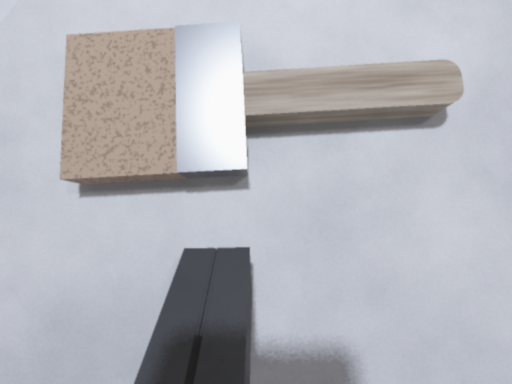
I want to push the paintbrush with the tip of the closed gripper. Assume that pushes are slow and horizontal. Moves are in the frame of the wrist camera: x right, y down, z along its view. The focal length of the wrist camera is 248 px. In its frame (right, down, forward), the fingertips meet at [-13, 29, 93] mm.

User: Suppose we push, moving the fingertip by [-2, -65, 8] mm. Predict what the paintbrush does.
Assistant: It slides along with almost no turn.
